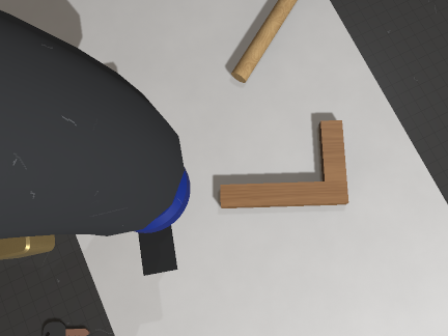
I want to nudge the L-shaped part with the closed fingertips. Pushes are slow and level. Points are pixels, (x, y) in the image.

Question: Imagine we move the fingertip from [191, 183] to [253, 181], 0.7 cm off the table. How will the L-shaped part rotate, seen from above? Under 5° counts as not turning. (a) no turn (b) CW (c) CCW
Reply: a
